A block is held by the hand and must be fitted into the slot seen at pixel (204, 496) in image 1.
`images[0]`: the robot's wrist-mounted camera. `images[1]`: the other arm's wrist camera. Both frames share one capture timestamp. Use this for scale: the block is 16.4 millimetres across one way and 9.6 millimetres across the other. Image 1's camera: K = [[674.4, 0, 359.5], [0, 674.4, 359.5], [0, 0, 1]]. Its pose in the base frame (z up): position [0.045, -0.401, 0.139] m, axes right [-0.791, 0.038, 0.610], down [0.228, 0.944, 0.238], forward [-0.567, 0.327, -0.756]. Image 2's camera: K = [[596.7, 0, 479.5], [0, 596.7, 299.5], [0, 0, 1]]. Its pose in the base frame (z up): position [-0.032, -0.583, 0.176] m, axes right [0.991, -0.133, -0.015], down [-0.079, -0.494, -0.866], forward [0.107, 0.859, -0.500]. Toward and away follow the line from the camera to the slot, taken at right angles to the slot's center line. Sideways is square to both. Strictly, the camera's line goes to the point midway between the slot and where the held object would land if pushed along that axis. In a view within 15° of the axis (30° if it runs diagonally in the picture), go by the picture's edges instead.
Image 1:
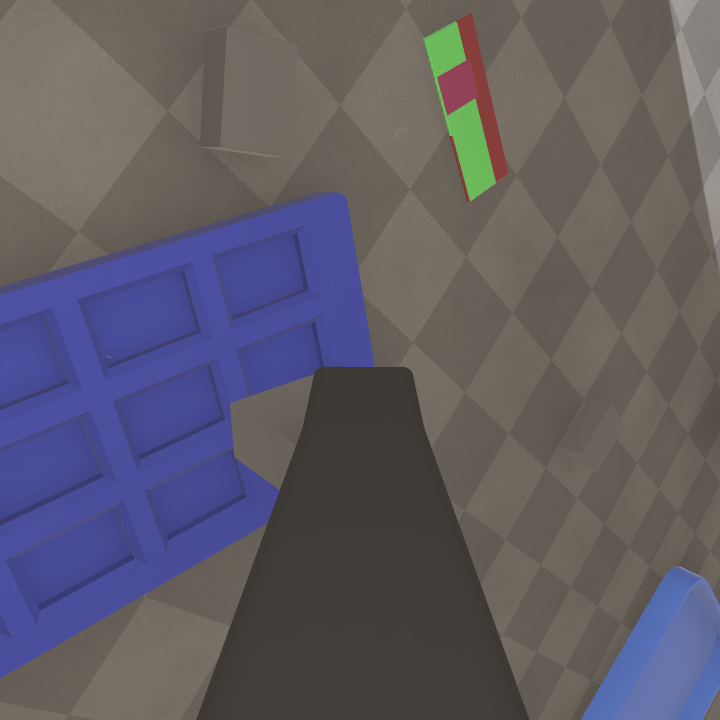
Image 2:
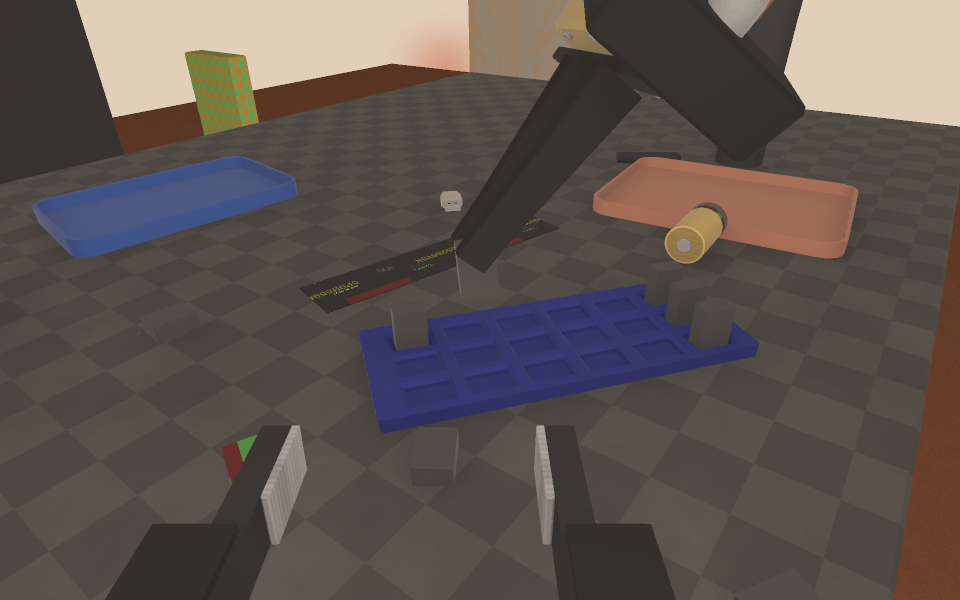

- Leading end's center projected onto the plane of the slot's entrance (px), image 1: (171, 354)
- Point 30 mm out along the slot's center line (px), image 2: (463, 278)
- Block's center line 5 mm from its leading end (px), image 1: (292, 425)
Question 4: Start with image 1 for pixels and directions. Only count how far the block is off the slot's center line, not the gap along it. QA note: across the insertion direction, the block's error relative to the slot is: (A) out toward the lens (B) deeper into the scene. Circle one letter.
A
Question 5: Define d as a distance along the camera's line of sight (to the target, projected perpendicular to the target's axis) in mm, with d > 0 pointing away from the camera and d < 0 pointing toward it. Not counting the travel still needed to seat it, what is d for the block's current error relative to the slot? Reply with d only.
-29.3
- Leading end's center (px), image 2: (479, 290)
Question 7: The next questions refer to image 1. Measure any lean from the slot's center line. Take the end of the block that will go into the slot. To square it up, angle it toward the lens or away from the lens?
Away from the lens
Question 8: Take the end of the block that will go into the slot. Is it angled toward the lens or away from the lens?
Toward the lens
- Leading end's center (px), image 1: (274, 414)
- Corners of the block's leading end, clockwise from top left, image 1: (229, 402), (313, 373), (314, 424), (233, 456)
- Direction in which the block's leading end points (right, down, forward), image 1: [-0.66, -0.29, 0.69]
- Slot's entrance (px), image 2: (465, 329)
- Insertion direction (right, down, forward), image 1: [-0.61, -0.24, 0.76]
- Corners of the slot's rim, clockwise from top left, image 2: (442, 325), (480, 319), (488, 333), (449, 339)
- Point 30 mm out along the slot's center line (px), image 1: (270, 555)
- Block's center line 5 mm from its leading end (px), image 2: (478, 280)
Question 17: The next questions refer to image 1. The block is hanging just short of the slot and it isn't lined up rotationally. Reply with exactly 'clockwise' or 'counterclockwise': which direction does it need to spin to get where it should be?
counterclockwise
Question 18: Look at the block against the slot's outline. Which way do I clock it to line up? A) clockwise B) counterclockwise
B
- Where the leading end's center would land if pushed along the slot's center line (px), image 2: (480, 369)
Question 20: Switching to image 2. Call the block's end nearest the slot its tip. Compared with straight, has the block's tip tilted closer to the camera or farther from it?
Closer to the camera.
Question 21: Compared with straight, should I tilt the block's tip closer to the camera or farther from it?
Farther from the camera.
